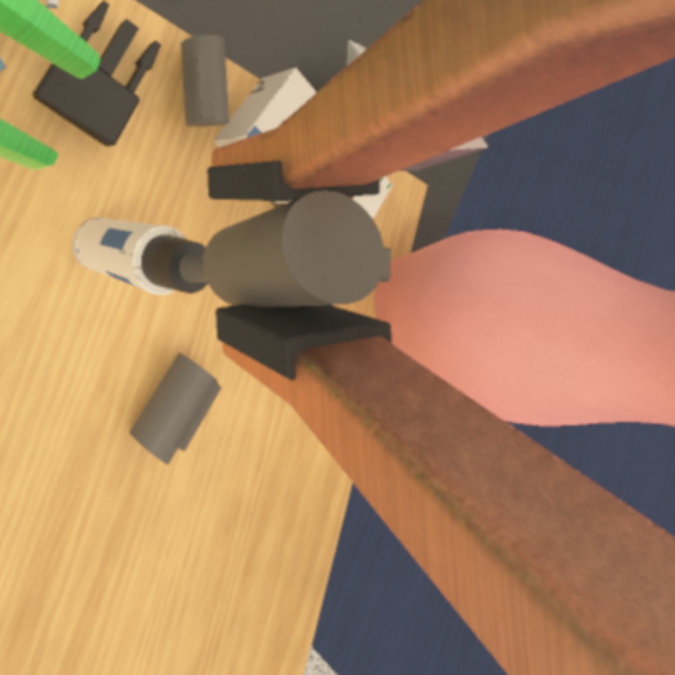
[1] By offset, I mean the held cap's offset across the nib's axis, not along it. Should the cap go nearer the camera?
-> No

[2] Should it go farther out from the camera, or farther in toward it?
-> Farther out from the camera, 1.2 mm.

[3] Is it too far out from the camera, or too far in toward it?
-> Too far in toward the camera, 1.2 mm.

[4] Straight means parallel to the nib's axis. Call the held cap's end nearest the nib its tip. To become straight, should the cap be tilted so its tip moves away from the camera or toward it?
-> It should be tilted so its tip moves toward the camera.

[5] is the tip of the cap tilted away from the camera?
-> yes

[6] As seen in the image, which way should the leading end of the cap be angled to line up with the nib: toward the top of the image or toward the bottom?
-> top

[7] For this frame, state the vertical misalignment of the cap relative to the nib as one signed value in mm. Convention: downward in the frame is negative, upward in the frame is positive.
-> +3.1 mm

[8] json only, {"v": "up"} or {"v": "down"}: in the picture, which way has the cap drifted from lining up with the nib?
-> {"v": "up"}

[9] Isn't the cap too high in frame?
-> Yes
